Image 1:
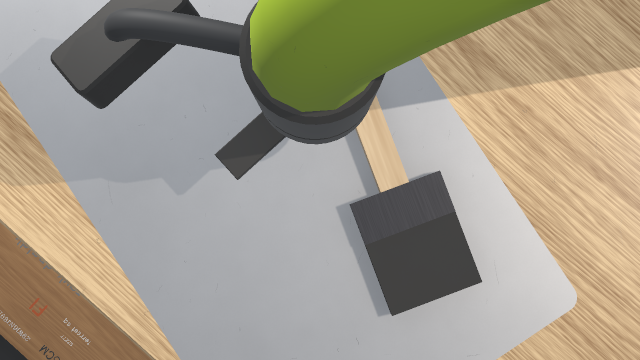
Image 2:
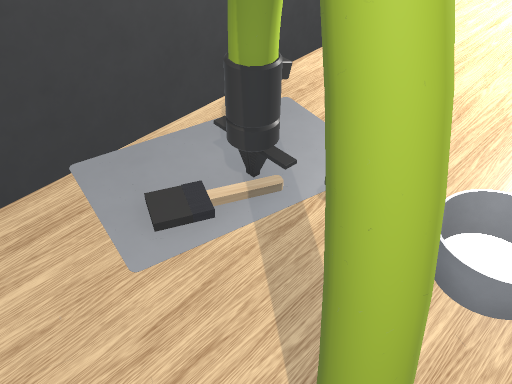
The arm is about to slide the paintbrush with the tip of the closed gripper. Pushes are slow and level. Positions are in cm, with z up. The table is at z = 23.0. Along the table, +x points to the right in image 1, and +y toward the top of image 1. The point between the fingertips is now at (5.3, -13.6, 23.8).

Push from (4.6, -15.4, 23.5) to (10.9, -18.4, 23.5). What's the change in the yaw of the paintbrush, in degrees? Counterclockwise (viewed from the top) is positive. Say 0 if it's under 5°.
-23
